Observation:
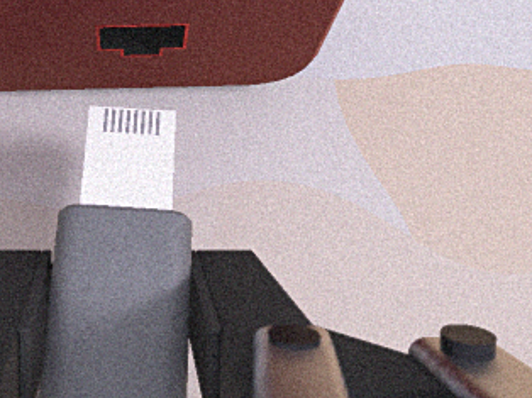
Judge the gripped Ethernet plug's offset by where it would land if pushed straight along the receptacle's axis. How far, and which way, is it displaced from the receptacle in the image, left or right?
1.7 mm left
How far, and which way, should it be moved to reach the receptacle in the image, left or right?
1.7 mm right
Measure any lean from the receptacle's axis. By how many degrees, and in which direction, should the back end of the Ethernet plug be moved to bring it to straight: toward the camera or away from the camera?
5.8°, away from the camera
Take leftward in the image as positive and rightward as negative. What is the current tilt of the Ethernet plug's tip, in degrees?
-5.0°
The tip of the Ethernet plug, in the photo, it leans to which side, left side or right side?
right
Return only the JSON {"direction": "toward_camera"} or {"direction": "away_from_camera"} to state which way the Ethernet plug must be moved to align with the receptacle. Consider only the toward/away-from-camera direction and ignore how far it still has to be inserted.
{"direction": "toward_camera"}
